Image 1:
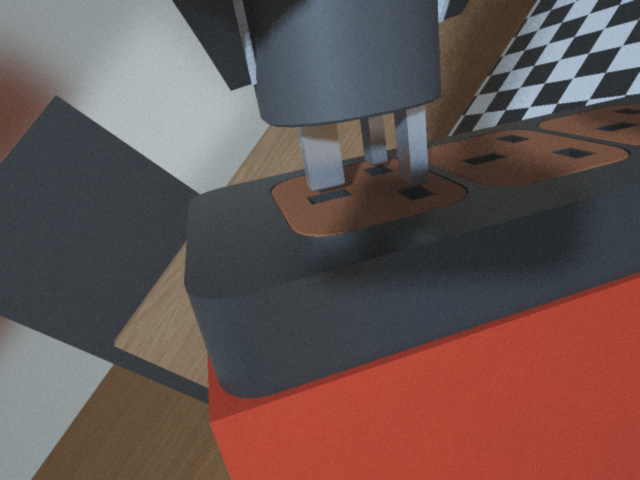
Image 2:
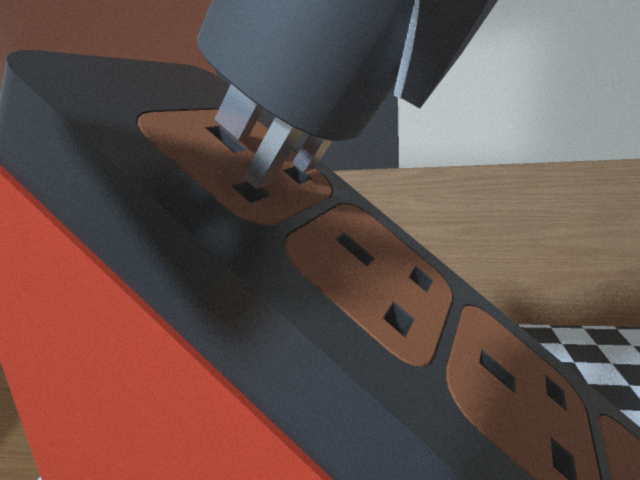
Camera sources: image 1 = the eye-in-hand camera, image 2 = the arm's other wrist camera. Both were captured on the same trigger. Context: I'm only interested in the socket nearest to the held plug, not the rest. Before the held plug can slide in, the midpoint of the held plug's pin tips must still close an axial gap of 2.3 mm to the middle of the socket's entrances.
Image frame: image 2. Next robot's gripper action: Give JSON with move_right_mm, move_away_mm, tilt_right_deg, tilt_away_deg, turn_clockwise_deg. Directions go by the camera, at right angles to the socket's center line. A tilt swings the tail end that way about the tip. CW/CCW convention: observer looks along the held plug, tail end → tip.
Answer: {"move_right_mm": 0.1, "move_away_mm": -0.2, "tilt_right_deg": 0, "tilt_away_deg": 0, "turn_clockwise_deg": 0}
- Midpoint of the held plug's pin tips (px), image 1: [356, 179]
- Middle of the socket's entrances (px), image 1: [358, 189]
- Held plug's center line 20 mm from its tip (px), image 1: [345, 91]
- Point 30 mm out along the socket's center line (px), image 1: [341, 53]
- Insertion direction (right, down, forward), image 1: [0.15, 0.90, 0.42]
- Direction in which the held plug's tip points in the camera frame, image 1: [0.15, 0.90, 0.41]
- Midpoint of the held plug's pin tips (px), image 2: [252, 149]
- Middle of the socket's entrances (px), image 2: [248, 157]
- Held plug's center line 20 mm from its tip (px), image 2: [292, 76]
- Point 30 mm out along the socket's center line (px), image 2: [309, 44]
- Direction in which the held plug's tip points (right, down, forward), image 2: [-0.53, 0.70, 0.47]
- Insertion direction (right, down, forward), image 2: [-0.53, 0.70, 0.48]
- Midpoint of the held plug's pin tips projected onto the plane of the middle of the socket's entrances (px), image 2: [248, 157]
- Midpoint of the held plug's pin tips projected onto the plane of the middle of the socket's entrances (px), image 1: [357, 189]
